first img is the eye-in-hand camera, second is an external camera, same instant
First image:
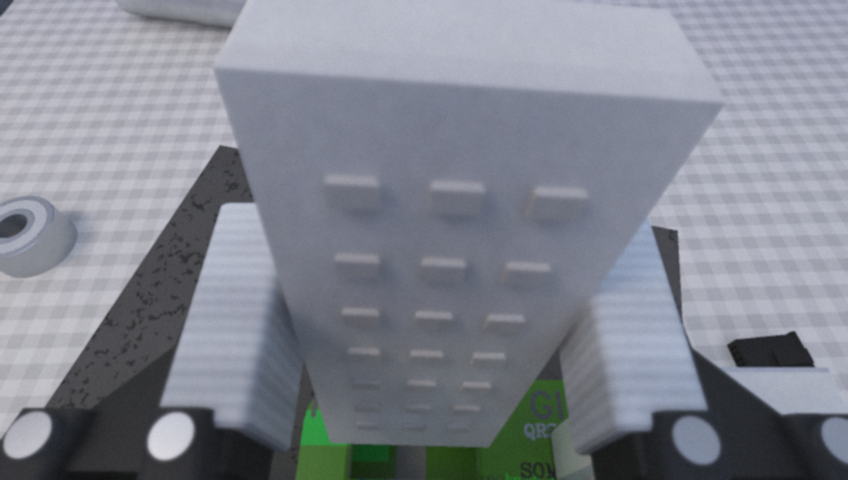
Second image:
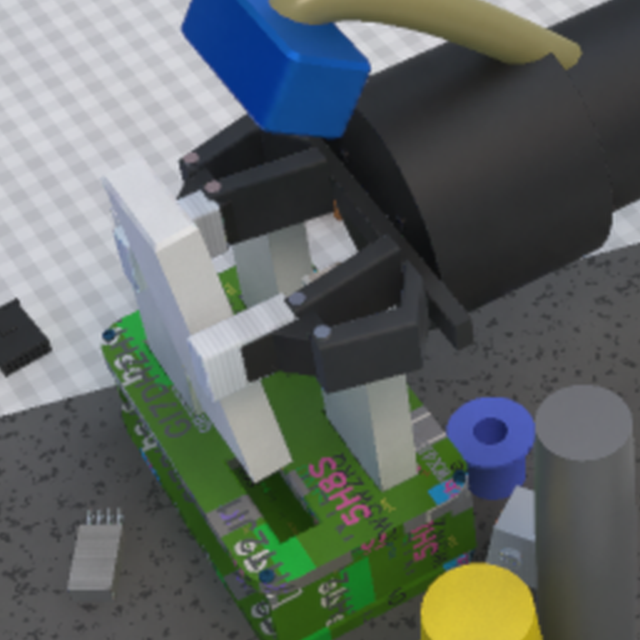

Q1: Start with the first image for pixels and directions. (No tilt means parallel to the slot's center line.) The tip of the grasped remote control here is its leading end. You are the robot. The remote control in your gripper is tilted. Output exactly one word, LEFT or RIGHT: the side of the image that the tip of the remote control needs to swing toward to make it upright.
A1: RIGHT
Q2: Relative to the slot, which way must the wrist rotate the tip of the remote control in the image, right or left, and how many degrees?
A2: Right, 4.9 degrees
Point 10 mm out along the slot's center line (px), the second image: (267, 471)
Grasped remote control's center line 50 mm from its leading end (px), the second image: (201, 329)
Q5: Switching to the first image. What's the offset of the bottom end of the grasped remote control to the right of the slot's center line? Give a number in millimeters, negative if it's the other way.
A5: 0
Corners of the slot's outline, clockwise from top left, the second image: (225, 460), (263, 441), (319, 521), (280, 541)
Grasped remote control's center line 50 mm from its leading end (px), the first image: (425, 326)
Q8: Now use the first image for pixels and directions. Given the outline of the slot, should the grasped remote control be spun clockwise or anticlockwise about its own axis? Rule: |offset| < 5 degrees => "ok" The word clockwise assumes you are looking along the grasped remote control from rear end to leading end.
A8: ok
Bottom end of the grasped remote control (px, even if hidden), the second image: (247, 436)
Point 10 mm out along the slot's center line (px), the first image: (412, 447)
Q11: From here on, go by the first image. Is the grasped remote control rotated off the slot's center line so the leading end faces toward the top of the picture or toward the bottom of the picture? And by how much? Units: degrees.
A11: Down, 5.5 degrees
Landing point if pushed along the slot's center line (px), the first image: (414, 440)
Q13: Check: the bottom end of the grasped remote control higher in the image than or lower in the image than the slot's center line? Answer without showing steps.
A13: Higher
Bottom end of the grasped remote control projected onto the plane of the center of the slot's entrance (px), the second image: (261, 495)
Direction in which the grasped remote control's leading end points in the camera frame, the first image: [-0.07, 0.62, 0.78]
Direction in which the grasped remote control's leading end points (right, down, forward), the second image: [0.20, 0.63, 0.75]
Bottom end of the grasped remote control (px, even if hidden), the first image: (410, 418)
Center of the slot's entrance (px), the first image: (413, 453)
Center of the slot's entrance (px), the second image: (271, 490)
